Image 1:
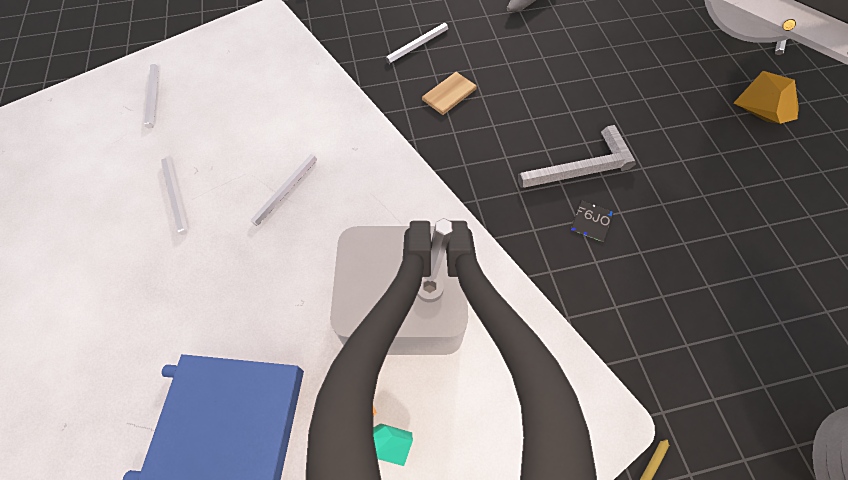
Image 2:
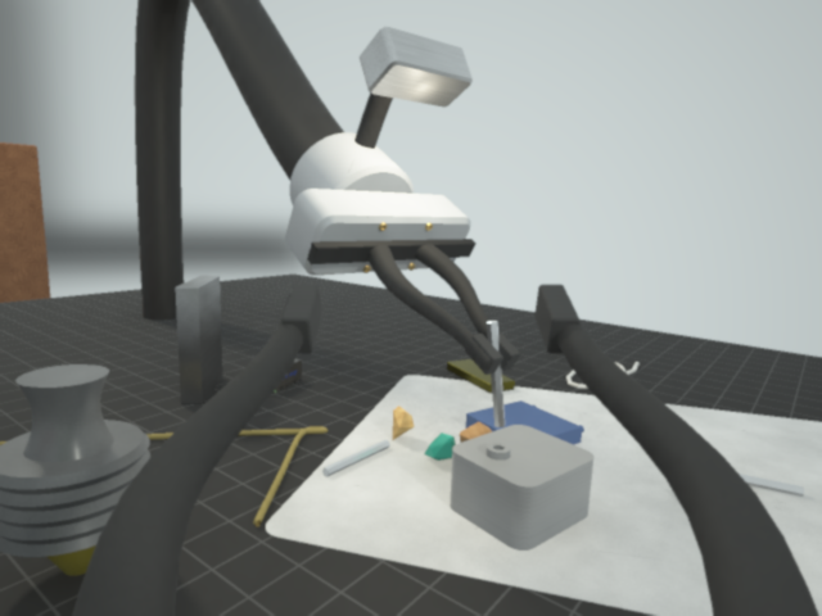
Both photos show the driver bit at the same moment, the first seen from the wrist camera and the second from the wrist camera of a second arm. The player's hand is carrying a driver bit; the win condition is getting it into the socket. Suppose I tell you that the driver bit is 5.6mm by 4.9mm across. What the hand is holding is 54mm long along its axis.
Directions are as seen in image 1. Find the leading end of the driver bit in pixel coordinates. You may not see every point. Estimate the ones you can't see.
(430, 275)
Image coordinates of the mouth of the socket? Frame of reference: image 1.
(429, 285)
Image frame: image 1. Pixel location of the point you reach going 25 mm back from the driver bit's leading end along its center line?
(435, 256)
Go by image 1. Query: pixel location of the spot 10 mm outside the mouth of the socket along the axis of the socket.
(430, 276)
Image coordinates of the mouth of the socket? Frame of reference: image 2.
(498, 447)
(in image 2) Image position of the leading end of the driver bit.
(500, 426)
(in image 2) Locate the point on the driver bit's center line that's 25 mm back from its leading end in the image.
(496, 377)
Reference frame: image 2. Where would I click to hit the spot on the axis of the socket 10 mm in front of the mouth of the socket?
(499, 428)
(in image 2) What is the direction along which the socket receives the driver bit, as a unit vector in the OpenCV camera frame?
[-0.03, 0.98, 0.19]
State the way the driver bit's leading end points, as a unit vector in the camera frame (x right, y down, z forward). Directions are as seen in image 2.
[0.10, 0.99, 0.13]
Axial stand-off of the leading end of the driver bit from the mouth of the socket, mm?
11.5 mm
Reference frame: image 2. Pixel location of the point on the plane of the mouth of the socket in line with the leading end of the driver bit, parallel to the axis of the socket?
(498, 447)
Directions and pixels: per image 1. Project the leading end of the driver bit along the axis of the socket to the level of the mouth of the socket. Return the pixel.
(429, 285)
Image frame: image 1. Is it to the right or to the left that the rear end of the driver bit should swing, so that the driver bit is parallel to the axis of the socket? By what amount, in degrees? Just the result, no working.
4.0 deg left
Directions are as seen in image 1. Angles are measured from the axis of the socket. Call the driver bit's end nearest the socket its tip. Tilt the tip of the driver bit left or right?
Right
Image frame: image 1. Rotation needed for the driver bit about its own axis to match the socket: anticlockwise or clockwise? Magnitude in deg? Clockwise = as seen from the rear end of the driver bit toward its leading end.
0.3 deg clockwise
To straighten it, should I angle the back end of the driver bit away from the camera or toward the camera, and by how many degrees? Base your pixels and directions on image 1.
Away from the camera, 7.1 degrees
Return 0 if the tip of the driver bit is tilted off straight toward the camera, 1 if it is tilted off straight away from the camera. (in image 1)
1
